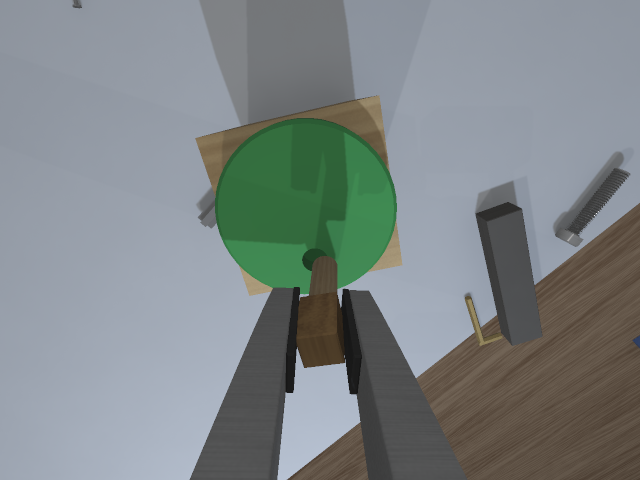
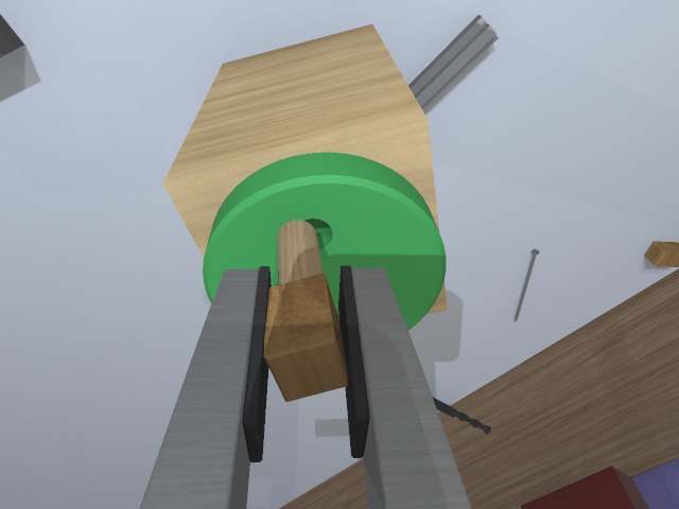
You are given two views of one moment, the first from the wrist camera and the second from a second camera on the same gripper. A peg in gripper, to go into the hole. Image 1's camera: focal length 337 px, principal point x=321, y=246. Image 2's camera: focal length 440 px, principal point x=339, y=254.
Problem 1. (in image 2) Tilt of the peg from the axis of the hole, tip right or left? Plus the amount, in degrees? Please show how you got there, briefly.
Tip at x=297, y=237
30 mm back along its center line: x=303, y=308
If it were straight, that would be at x=295, y=318
The difference has a component of 7.9 px right
At about 4.65 px/mm, that's 7.9 / 4.65 = 1.7 mm
Its tail end leans asin(1.7 / 30) = 3° that way, so its tip points left
Answer: left, 3°
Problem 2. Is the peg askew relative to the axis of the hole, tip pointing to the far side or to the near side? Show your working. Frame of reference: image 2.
Tip at x=297, y=237
30 mm back along its center line: x=303, y=308
If it were straight, that would be at x=295, y=318
The difference has a component of 9.6 px to the near side
At about 3.23 px/mm, that's 9.6 / 3.23 = 3.0 mm
Its tail end leans asin(3.0 / 30) = 6° that way, so its tip points to the far side
Answer: far side
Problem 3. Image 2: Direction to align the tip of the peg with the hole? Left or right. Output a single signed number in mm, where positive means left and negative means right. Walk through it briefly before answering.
Tip at x=297, y=237, hole at x=313, y=234
Gap along the axis ≈ 3.1 mm
Pushed straight in, it lands at x=297, y=230
Its miss has a component of 15.7 px left
Scale that way ≈ 3.61 px/mm
Offset = 15.7 / 3.61 = 4.3 mm
Answer: -4.3
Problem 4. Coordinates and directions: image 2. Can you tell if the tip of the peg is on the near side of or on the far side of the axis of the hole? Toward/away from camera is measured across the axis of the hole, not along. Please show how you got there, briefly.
Image 2: tip at x=297, y=237, hole at x=313, y=234
Image 1: tip at x=325, y=266, hole at x=314, y=260
Let g be the gap along the axis, d the offset away from image 2's camera, and s the offset to the right in image 2
s ≈ -4.3 mm
In image 2 it looks 0.5 mm out along the axis: 0.59 g + 0.81 d + 0.02 s = 0.5
In image 1 it looks 2.9 mm out along the axis: 0.42 g - 0.91 d - 0.05 s = 2.9
Solving: g = 3.1 mm, d = -1.5 mm
Answer: near side
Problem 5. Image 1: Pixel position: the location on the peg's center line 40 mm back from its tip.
x=320, y=332
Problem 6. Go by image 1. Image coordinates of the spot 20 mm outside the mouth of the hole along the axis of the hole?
x=315, y=282
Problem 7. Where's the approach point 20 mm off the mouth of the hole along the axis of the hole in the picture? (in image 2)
x=314, y=283
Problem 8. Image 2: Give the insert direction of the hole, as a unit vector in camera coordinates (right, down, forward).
[-0.07, -0.62, 0.78]
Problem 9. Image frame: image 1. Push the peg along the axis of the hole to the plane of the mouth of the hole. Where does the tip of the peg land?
x=324, y=263
